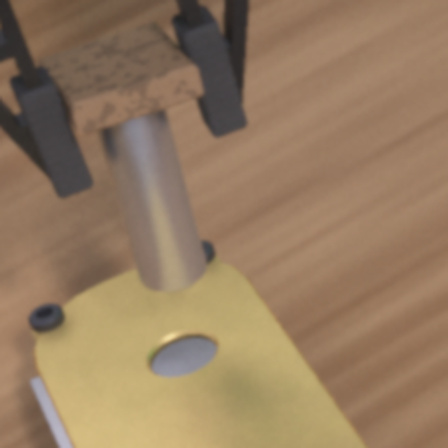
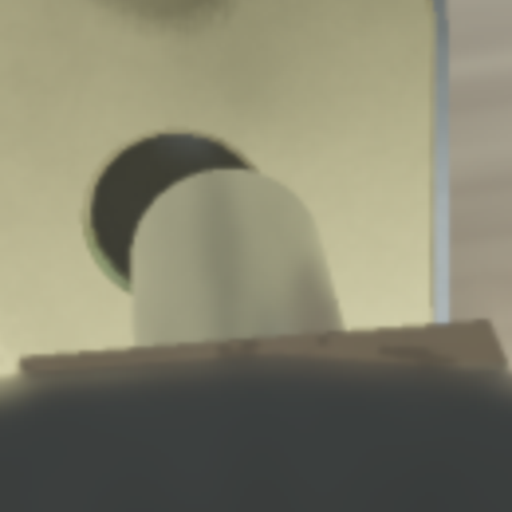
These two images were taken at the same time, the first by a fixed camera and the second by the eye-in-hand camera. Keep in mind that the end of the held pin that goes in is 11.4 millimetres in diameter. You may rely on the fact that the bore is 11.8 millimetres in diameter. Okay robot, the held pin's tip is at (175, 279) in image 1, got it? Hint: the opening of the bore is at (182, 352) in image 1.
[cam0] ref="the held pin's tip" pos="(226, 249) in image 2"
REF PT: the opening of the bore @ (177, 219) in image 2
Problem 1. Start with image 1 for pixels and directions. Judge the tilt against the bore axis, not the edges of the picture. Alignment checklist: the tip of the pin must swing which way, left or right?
right

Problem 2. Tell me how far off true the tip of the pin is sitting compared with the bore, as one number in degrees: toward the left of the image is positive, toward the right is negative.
4°

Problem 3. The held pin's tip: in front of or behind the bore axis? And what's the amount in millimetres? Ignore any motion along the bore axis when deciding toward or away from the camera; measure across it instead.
behind, 3 mm

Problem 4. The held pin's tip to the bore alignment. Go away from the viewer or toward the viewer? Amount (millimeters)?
toward, 3 mm

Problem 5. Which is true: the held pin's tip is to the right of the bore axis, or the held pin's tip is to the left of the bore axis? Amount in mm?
right, 3 mm
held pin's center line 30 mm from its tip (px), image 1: (130, 116)
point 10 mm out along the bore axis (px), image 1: (164, 306)
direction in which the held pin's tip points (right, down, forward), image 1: [0.13, 0.73, 0.67]
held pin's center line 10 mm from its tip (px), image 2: (235, 316)
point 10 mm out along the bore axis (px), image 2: (170, 279)
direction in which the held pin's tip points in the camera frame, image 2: [-0.08, -0.33, 0.94]
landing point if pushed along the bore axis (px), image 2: (230, 178)
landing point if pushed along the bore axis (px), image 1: (196, 336)

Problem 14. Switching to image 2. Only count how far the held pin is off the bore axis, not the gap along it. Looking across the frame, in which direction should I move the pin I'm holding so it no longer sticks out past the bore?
To the left.
